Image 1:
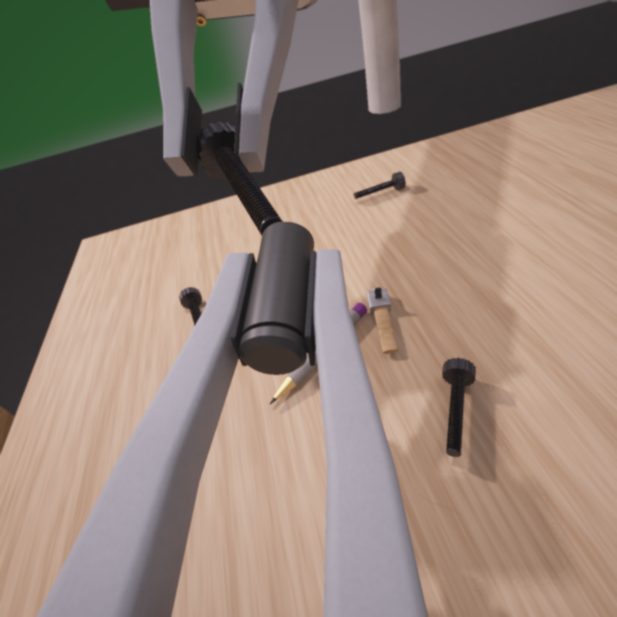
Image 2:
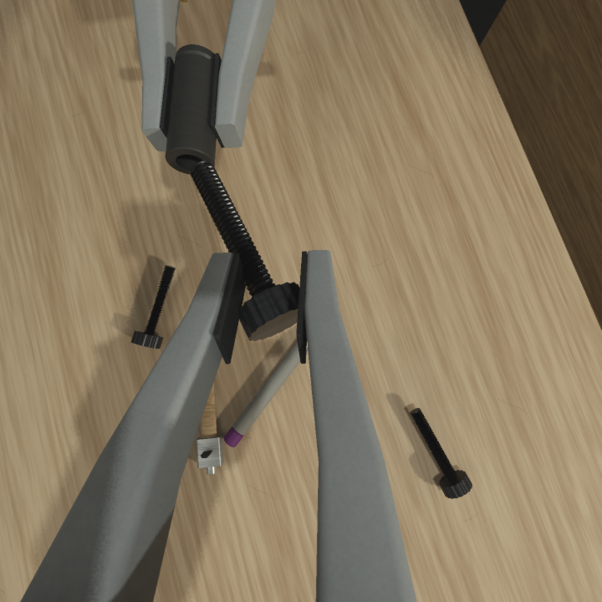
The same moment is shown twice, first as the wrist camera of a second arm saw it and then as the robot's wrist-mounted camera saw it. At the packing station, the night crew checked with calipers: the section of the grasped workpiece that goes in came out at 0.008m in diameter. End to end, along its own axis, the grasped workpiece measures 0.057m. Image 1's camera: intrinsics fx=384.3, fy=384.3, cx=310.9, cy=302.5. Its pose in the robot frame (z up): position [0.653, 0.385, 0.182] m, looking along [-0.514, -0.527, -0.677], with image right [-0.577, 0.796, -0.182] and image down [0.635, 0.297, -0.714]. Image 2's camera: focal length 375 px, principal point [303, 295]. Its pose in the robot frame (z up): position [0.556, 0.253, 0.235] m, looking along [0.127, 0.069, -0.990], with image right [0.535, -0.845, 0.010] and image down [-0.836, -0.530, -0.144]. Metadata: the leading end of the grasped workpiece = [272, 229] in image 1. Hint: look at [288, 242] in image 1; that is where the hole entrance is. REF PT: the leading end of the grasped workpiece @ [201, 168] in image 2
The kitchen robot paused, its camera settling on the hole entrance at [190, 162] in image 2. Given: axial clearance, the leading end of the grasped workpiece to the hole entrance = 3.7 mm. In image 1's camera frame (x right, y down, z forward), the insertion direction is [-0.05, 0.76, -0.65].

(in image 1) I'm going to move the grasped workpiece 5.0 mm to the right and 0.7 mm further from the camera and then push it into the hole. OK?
Not yet. Swing the grasped workpiece's tail end 27° to the right and 7° nearer to the camera, pivoting on its tip. Then make that move, and push it straight in.
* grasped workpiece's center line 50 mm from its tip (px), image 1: [224, 154]
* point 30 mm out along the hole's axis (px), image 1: [295, 184]
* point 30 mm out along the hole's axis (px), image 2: [183, 249]
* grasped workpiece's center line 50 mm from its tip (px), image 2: [269, 304]
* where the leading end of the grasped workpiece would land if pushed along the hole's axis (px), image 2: [202, 158]
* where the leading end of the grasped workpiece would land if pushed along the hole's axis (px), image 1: [271, 237]

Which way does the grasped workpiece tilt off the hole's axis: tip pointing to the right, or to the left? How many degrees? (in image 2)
left, 25°

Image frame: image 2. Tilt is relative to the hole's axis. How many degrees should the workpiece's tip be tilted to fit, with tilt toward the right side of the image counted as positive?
25°
